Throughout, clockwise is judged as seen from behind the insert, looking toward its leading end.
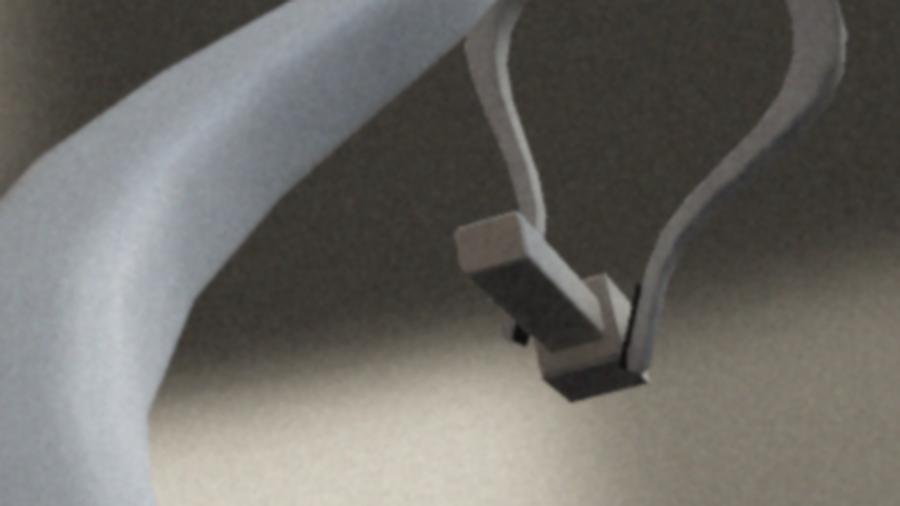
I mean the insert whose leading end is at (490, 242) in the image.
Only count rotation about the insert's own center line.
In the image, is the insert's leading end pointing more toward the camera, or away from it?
Toward
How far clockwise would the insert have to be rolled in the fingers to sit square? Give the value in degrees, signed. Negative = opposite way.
-28
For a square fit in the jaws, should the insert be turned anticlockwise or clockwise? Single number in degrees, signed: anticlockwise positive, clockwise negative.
28
